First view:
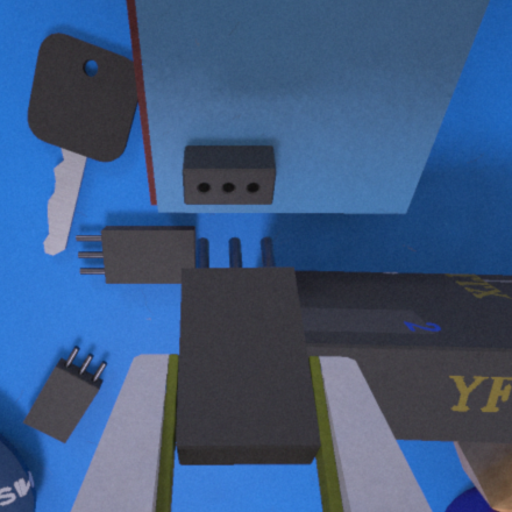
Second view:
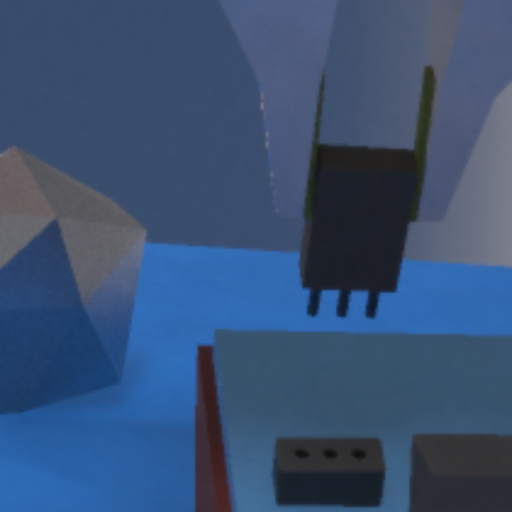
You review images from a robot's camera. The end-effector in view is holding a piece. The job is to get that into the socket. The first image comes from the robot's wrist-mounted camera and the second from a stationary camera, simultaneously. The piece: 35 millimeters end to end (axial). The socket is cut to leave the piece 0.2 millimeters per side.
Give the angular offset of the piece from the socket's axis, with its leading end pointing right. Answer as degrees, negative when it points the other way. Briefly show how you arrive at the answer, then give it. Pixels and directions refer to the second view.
Leading end at (341, 313)
30 mm back along its center line: (363, 181)
If it were straight, that would be at (357, 173)
The difference has a component of 6.9 px right
At about 6.09 px/mm, that's 6.9 / 6.09 = 1.1 mm
Its back end leans asin(1.1 / 30) = 2° that way, so its leading end points left
=> -2

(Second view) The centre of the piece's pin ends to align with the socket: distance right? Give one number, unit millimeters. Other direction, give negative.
1.0

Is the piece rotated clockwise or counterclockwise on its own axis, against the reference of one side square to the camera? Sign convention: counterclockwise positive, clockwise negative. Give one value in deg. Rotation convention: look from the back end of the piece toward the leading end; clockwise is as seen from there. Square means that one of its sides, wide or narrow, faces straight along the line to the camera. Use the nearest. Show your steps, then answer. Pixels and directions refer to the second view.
Across its leading end, its midline runs from (307, 312) to (375, 315)
Square to the camera, that would run from (307, 306) to (375, 320)
So it's rolled about 13° counterclockwise
=> 13

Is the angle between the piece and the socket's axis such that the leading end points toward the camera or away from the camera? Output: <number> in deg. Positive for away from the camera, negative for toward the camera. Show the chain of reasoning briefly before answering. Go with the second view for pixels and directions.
Leading end at (341, 313)
30 mm back along its center line: (363, 181)
If it were straight, that would be at (357, 173)
The difference has a component of 6.3 px toward the camera
At about 3.68 px/mm, that's 6.3 / 3.68 = 1.7 mm
Its back end leans asin(1.7 / 30) = 3° that way, so its leading end points away from the camera
=> 3

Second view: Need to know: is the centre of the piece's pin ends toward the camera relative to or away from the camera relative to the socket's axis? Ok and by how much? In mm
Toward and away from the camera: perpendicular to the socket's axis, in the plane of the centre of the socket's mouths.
away, 8.1 mm
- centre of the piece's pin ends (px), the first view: (234, 241)
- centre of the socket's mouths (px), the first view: (228, 188)
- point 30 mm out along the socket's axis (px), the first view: (230, 296)
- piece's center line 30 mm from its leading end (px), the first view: (244, 417)
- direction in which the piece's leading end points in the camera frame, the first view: [0.00, -0.81, 0.59]
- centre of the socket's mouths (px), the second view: (330, 452)
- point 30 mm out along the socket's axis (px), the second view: (346, 323)
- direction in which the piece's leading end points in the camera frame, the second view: [-0.23, 0.59, 0.77]
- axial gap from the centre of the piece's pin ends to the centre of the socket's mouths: 25.4 mm
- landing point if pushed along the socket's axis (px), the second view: (328, 422)
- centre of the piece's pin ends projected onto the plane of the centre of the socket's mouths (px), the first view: (232, 153)

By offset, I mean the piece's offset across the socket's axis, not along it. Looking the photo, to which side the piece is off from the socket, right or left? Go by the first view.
Right

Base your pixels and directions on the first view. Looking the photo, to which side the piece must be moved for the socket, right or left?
Left

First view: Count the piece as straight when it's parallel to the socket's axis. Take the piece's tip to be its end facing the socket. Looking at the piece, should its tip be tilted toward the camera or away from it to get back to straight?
away

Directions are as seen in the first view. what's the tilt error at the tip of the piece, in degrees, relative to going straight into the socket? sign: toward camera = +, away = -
+4°

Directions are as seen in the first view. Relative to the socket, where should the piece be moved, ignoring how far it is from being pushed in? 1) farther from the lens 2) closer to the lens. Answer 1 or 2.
1

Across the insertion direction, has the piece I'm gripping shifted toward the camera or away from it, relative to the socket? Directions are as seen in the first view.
It has shifted toward the camera.
